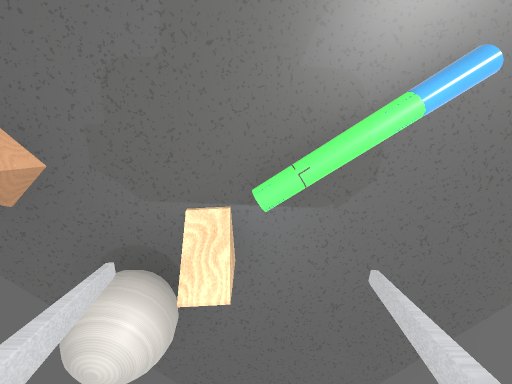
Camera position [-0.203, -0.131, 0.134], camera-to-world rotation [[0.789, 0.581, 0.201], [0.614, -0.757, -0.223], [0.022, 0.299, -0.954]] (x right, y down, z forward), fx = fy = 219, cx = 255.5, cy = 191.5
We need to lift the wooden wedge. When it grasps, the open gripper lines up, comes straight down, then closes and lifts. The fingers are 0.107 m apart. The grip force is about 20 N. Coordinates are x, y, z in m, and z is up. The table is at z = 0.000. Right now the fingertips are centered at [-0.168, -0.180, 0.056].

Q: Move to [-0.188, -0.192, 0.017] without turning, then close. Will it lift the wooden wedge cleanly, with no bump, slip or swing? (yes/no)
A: no

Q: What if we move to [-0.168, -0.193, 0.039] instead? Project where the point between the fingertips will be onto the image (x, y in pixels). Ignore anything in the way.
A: [230, 267]

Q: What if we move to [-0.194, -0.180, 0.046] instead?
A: [198, 226]

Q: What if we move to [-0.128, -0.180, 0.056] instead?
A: [316, 317]
